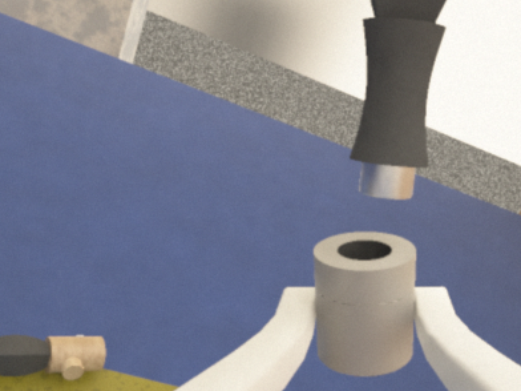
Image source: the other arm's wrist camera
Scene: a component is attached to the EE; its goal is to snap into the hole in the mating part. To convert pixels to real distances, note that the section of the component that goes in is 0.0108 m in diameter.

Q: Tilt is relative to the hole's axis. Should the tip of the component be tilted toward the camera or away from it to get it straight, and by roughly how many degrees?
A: Away from the camera, 9.5°

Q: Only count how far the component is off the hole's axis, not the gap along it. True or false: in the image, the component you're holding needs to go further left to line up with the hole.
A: True

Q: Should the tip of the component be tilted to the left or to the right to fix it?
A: The tip should be tilted to the right.

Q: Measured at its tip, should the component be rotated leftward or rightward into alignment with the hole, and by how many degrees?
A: Rightward, 5.9°
